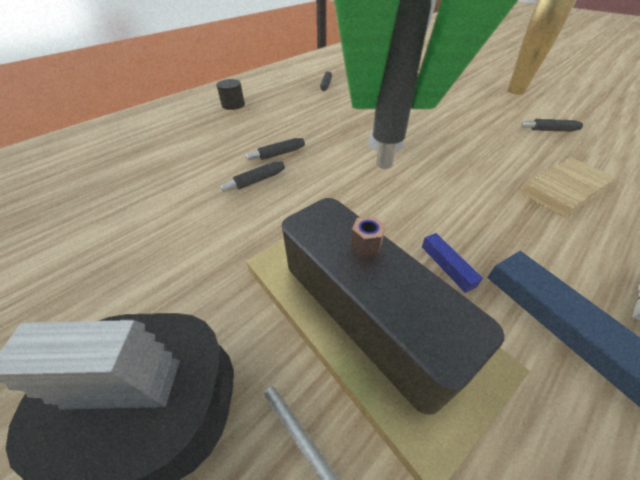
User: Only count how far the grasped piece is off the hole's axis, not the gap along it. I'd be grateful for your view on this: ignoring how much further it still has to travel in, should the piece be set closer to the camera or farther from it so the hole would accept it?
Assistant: closer
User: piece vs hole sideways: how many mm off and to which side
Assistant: 2.0 mm, right
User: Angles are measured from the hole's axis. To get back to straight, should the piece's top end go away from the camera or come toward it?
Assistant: Away
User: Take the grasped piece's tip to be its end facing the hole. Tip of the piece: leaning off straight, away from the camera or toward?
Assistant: Away
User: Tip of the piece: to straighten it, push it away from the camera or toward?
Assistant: Toward
